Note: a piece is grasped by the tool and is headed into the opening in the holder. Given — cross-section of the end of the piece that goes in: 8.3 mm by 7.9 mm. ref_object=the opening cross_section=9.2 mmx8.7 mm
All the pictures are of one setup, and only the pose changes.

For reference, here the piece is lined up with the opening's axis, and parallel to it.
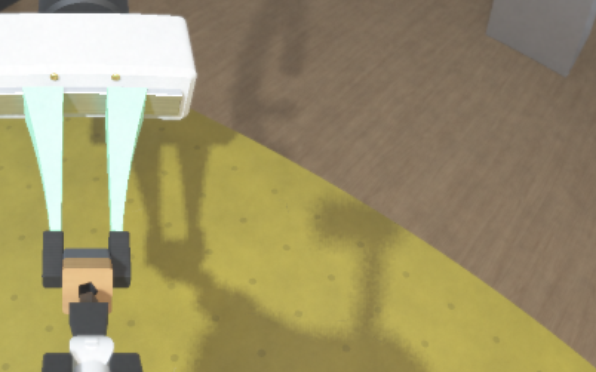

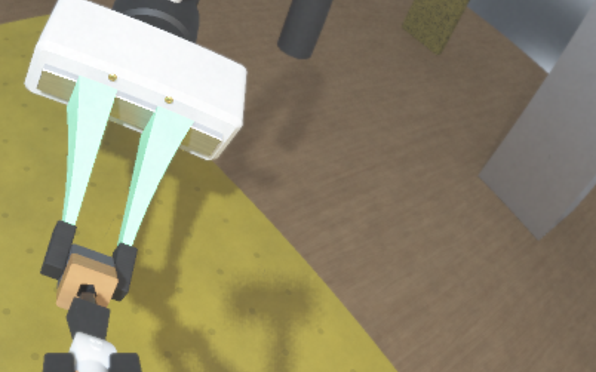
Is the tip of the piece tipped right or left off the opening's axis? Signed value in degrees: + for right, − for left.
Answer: 0

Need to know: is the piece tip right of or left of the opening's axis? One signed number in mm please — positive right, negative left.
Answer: 0

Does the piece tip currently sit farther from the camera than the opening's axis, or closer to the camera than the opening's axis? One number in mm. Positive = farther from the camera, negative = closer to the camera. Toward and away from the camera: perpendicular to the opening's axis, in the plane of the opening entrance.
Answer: 0

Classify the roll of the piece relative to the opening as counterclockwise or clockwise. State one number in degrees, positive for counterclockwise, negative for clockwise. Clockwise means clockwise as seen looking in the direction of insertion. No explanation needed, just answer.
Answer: 0

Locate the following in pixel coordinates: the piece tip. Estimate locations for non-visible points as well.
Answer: [87, 300]

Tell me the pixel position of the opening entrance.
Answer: [86, 292]

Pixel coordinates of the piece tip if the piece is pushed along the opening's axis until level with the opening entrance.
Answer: [87, 291]
